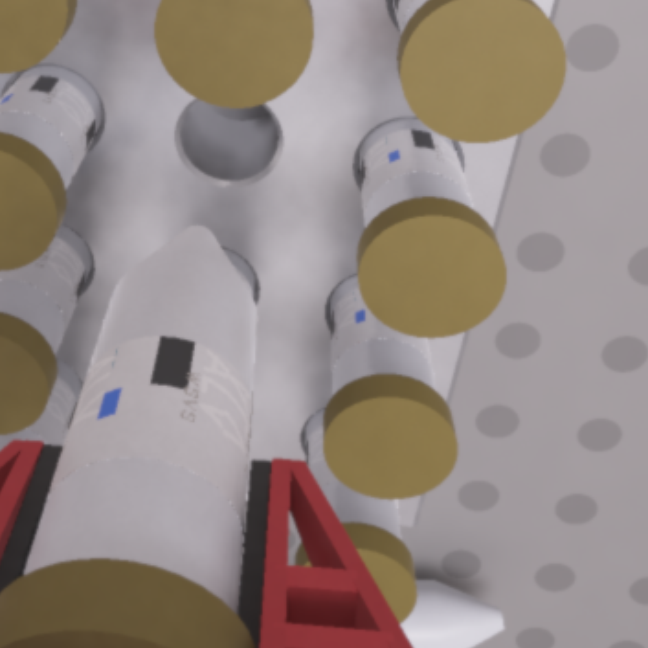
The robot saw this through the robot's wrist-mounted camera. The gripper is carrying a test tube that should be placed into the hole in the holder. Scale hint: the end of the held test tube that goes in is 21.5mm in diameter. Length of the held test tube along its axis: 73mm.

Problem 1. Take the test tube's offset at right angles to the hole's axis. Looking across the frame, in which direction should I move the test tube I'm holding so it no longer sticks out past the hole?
To the right.
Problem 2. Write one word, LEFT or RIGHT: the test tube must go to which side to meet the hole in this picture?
RIGHT
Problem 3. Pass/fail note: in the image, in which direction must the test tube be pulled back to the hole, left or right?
Right
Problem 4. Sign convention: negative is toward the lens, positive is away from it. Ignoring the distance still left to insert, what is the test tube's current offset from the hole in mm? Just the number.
-6.8
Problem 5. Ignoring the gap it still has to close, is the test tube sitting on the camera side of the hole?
Yes
